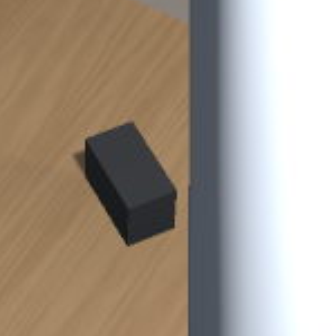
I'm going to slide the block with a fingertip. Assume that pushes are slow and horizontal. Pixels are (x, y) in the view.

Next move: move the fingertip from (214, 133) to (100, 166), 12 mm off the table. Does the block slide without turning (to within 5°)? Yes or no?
No
